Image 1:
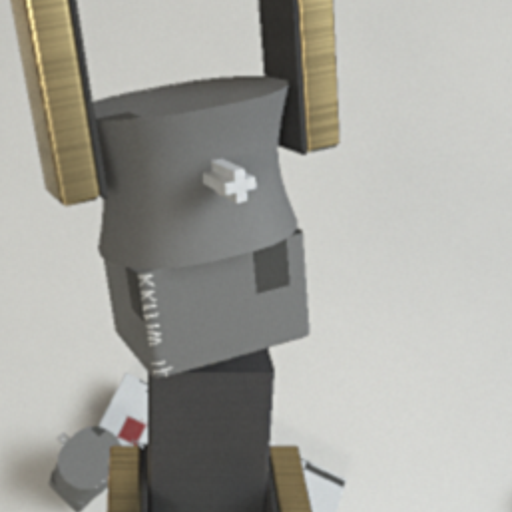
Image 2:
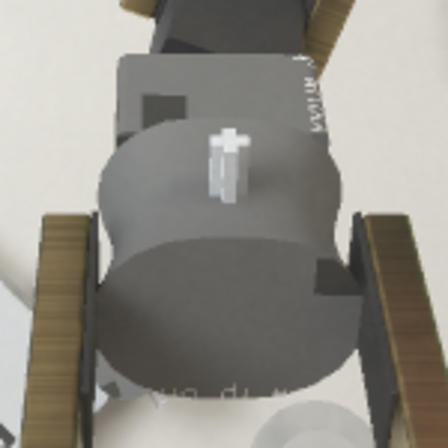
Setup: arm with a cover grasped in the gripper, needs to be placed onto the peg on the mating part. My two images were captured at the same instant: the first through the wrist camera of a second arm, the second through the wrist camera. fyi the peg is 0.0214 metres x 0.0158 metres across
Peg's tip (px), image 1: (208, 352)
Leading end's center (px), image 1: (209, 333)
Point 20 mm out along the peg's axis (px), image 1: (211, 243)
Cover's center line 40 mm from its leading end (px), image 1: (181, 99)
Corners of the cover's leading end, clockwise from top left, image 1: (113, 330), (255, 293), (313, 336), (153, 380)
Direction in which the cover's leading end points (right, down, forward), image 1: [0.13, 0.91, 0.40]
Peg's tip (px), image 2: (216, 101)
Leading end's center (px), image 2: (213, 116)
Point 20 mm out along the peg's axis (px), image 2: (204, 184)
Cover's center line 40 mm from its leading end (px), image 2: (228, 318)
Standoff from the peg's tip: 3.6 mm
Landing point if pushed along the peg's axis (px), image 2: (215, 102)
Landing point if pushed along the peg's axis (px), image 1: (208, 351)
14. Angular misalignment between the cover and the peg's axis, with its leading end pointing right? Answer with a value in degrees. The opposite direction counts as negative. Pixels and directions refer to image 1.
+8
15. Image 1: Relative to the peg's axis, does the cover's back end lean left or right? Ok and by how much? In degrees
Left, 8°
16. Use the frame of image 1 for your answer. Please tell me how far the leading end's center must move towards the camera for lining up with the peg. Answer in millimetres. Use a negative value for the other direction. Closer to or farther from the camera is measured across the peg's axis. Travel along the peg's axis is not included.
+0.2
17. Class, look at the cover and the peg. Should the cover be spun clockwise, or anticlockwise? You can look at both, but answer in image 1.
clockwise
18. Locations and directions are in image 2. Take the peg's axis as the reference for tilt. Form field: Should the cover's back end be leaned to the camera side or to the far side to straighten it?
The back end should be leaned 2° to the camera side.
